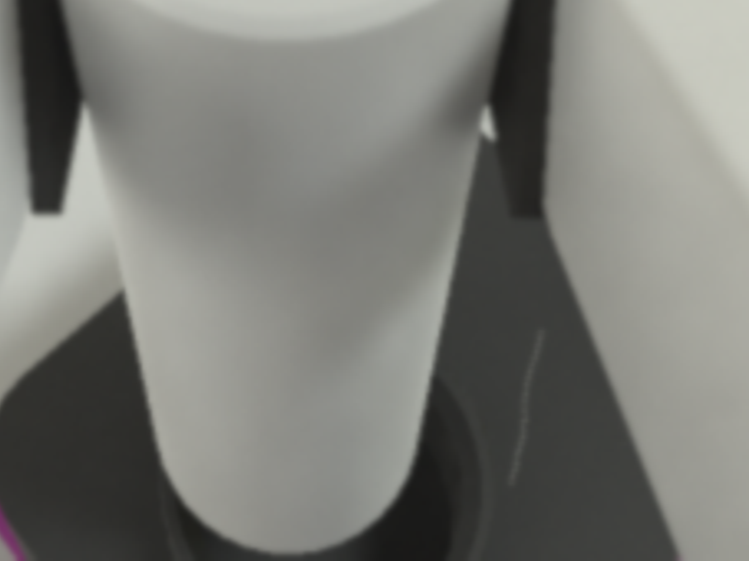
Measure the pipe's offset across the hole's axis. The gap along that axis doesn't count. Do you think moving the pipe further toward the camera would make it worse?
No
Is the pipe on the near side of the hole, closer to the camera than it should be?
No
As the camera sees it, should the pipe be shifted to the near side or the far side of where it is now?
the near side
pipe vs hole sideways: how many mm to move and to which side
4.7 mm, right
